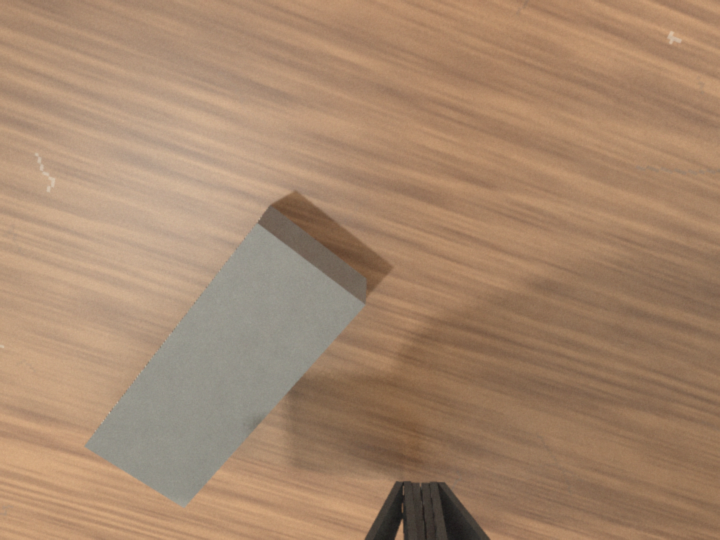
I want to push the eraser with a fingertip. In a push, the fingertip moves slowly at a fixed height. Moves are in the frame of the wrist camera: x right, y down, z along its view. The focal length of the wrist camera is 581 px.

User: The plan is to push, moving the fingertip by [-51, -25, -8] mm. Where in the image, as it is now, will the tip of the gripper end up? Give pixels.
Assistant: [169, 392]

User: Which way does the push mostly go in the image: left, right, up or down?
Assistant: left

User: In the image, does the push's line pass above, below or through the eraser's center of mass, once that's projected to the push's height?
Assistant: Below it

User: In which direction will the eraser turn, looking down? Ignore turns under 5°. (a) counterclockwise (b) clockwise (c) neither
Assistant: b
